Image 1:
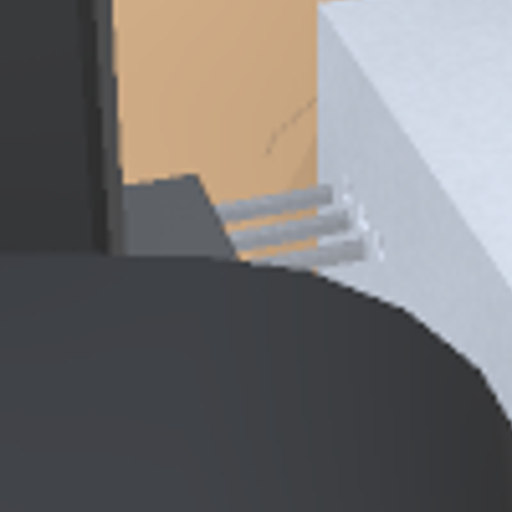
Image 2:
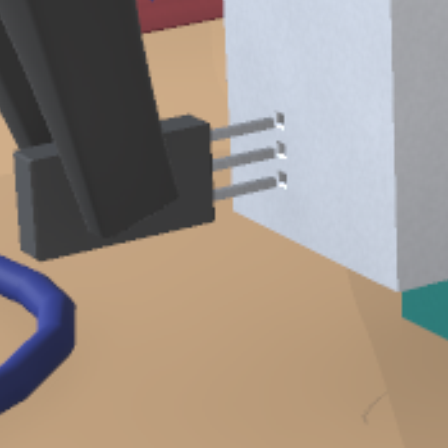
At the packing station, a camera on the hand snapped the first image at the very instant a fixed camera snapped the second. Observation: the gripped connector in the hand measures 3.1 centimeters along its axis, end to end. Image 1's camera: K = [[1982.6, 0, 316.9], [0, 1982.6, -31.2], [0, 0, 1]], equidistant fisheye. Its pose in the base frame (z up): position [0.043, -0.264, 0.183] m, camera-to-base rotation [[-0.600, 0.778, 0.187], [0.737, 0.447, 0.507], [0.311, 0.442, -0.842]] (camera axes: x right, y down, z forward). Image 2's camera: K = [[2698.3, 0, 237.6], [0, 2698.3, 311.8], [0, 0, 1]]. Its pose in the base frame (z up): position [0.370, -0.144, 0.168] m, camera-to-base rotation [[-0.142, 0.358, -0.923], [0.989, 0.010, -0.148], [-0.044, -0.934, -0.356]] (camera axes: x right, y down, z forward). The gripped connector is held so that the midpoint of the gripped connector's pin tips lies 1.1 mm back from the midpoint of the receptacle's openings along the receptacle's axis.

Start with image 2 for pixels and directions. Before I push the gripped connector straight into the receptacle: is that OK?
Yes. It's lined up and straight, so guide it straight in.

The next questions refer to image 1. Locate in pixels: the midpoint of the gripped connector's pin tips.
(347, 221)

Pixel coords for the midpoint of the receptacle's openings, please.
(363, 218)

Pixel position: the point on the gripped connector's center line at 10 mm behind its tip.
(208, 246)

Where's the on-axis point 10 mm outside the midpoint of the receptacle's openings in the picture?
(224, 243)

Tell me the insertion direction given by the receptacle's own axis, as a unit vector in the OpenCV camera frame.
[0.95, -0.14, 0.28]

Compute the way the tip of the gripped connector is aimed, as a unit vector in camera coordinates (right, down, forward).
[0.95, -0.14, 0.28]

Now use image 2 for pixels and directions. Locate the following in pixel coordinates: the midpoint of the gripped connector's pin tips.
(273, 152)

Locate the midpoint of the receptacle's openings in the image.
(281, 149)

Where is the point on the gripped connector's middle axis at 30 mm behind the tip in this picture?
(36, 204)

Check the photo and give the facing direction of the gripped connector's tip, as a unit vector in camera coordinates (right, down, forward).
[0.86, -0.22, 0.47]

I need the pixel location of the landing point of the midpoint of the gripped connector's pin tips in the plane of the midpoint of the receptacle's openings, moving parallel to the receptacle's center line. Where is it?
(281, 150)

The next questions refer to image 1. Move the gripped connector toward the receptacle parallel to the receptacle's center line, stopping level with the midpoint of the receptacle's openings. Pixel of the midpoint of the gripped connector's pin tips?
(362, 218)
